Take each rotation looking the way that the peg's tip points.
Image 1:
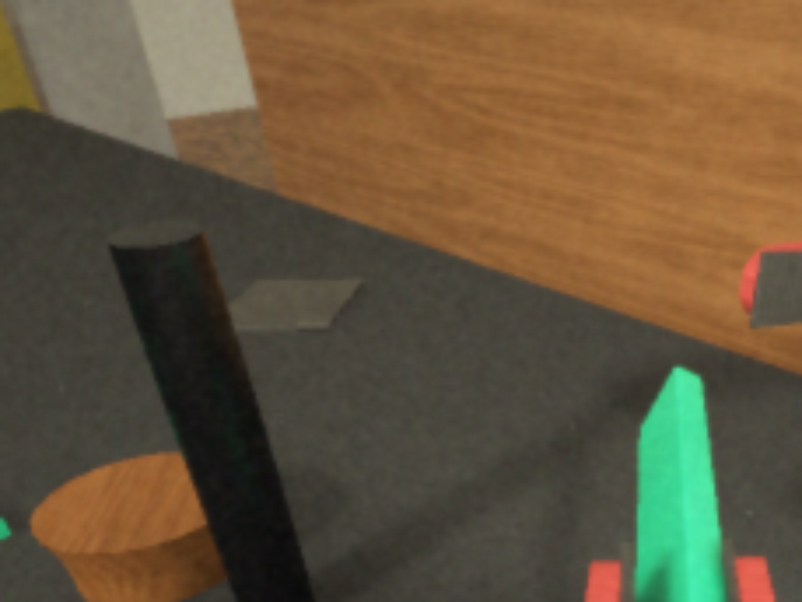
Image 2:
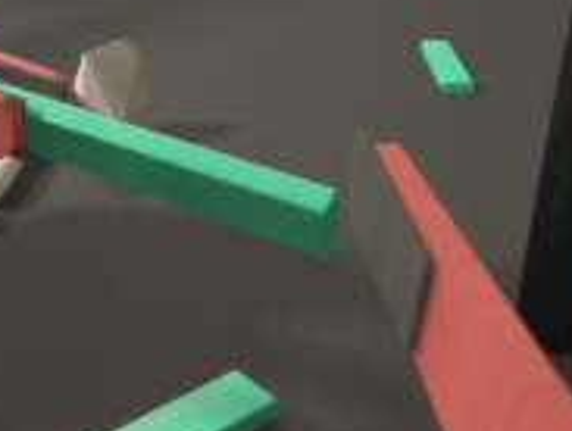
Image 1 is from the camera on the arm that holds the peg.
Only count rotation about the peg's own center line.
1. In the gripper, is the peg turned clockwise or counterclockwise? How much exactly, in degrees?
clockwise, 30°
